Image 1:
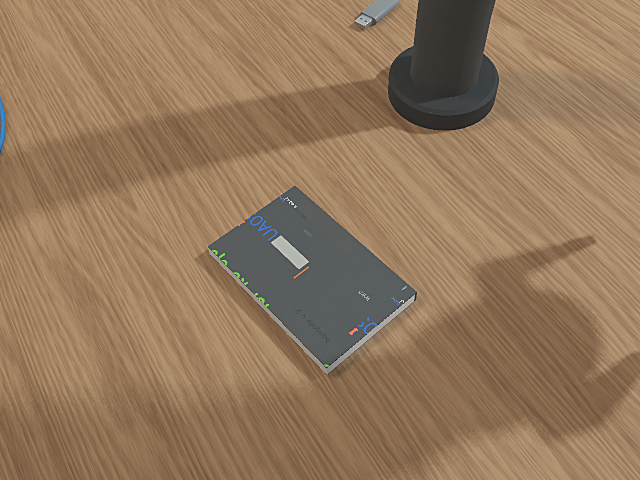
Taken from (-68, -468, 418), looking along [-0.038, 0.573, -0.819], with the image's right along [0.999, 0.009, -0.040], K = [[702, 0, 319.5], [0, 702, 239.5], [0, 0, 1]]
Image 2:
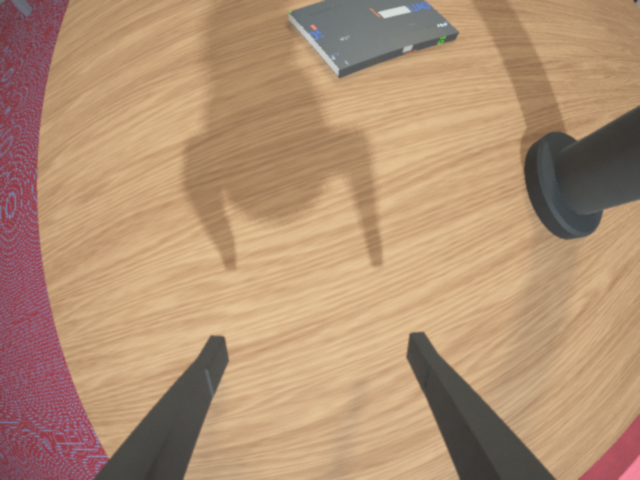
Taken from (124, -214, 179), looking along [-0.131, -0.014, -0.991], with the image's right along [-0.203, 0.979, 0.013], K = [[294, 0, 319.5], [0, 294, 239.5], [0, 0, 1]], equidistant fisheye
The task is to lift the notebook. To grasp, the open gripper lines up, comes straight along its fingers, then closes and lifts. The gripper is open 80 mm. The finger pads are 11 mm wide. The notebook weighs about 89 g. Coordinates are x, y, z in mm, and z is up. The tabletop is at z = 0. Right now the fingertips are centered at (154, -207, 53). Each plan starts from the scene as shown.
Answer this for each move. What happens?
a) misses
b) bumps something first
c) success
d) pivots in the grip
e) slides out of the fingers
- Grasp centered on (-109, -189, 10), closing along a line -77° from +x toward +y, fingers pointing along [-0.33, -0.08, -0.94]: b
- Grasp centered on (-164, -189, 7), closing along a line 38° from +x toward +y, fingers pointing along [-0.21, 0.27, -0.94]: b
